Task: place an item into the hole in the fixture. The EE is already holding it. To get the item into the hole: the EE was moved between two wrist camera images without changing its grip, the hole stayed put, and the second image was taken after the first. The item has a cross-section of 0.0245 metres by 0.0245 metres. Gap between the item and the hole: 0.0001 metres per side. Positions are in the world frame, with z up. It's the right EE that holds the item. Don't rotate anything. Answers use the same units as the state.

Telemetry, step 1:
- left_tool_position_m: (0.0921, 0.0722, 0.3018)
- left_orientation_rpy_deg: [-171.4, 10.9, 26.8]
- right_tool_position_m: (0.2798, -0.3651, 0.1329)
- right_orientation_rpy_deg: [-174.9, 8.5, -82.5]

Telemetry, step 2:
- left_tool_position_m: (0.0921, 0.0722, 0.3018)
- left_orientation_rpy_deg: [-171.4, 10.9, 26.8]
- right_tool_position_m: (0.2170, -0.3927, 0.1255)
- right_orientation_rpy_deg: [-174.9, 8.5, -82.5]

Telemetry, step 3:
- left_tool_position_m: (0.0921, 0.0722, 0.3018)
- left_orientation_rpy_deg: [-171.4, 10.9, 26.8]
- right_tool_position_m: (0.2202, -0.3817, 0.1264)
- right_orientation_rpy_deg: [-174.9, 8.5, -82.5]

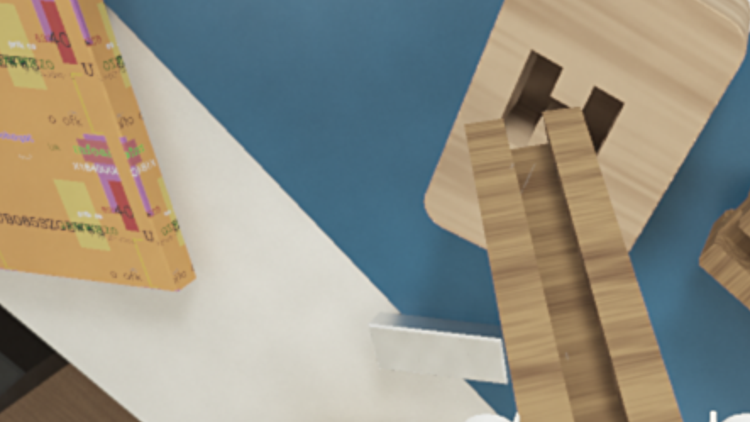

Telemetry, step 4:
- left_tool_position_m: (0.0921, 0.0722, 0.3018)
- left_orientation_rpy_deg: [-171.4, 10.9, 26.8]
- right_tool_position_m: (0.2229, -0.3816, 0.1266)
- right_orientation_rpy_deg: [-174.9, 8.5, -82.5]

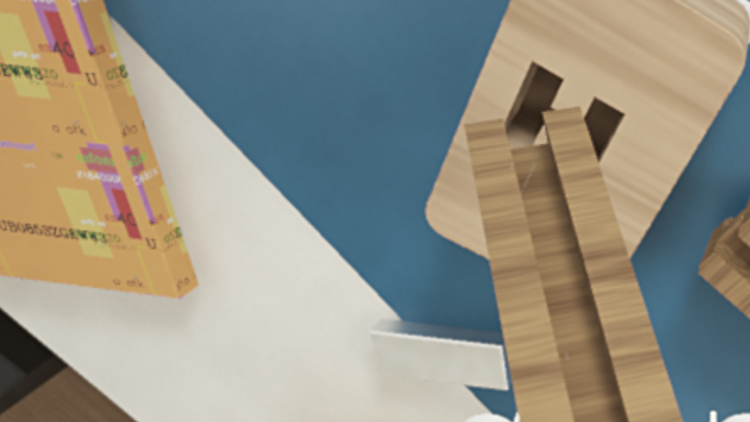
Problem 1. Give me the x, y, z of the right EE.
(0.2229, -0.3816, 0.1266)
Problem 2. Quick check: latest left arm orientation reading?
[-171.4, 10.9, 26.8]
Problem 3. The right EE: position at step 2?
(0.2170, -0.3927, 0.1255)
